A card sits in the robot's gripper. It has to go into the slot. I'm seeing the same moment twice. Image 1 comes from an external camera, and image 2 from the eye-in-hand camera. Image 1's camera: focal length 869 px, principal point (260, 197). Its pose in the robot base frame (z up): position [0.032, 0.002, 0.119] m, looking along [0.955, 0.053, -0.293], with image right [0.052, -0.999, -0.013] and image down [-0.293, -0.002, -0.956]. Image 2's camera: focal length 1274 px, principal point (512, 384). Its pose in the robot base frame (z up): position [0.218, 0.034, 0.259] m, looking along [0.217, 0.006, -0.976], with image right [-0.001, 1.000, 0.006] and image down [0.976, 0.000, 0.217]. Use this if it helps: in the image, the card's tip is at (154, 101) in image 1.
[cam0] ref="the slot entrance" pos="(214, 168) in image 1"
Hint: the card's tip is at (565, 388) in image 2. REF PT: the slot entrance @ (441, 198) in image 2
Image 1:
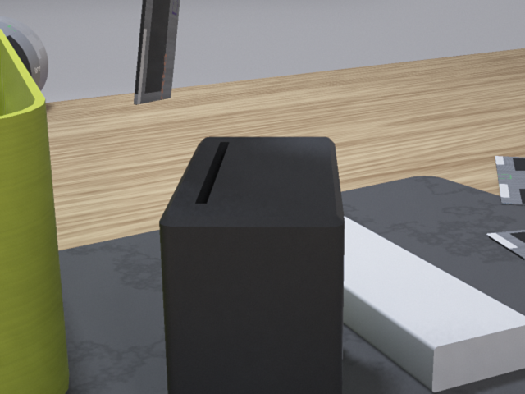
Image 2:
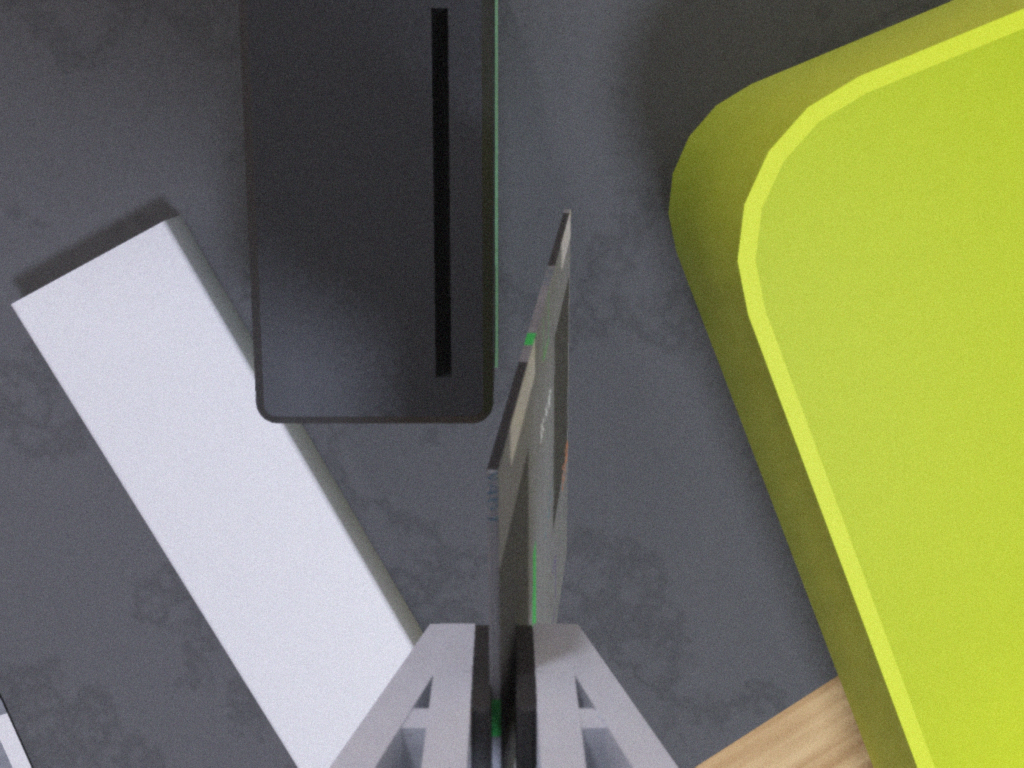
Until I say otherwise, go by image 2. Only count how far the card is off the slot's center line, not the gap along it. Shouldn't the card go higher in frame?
Yes
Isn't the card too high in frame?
No
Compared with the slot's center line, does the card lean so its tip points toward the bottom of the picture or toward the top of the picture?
up
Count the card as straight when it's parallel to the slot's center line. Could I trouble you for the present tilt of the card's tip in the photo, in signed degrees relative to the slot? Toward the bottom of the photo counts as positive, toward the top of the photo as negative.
-9°
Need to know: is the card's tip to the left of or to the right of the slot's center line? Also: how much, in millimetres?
right, 19 mm
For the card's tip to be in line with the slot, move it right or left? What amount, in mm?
left, 19 mm
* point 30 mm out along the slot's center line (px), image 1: (210, 42)
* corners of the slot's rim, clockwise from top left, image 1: (220, 141), (229, 141), (206, 203), (194, 203)
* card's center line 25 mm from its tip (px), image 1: (162, 6)
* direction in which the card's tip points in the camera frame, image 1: [-0.11, 0.98, 0.15]
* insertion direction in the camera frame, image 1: [0.01, 0.96, 0.29]
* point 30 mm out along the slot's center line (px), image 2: (430, 215)
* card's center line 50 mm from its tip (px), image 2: (534, 552)
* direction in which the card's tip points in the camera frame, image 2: [0.11, -0.36, 0.93]
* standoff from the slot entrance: 11 mm
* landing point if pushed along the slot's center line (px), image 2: (562, 372)
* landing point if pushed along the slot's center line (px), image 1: (156, 142)
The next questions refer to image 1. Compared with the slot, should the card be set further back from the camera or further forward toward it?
Further forward
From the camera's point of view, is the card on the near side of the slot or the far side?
The far side.
